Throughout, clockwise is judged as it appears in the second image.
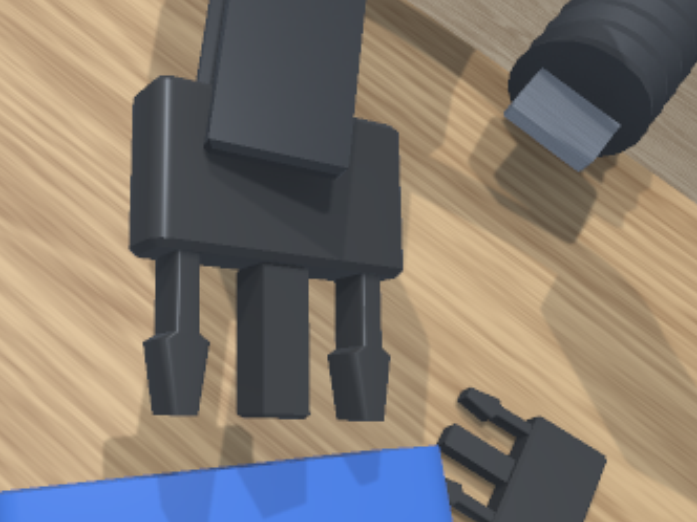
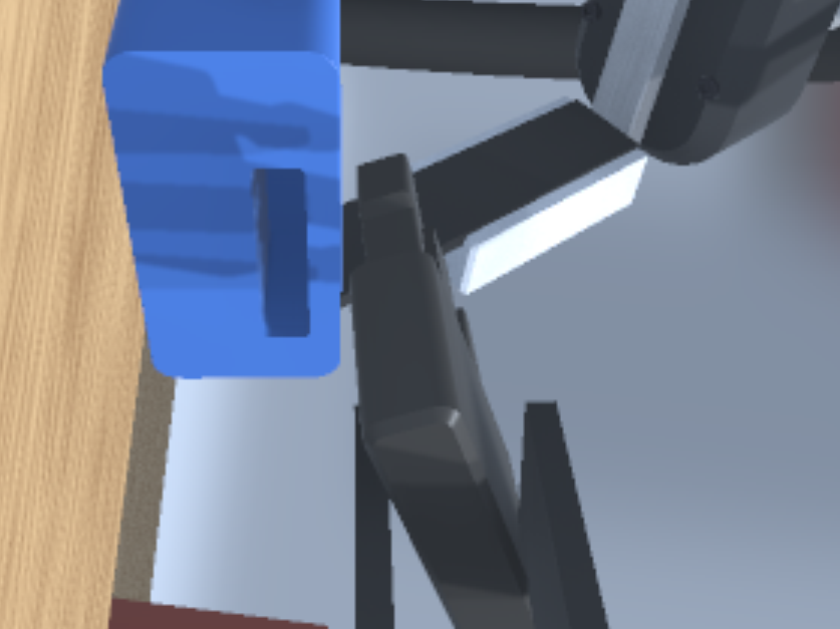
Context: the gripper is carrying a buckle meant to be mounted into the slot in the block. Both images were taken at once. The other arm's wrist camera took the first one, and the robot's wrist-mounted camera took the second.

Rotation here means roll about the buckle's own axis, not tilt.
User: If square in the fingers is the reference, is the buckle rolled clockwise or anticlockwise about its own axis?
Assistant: Anticlockwise
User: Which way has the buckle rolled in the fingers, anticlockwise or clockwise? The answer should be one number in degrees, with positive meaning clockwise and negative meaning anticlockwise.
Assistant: -17
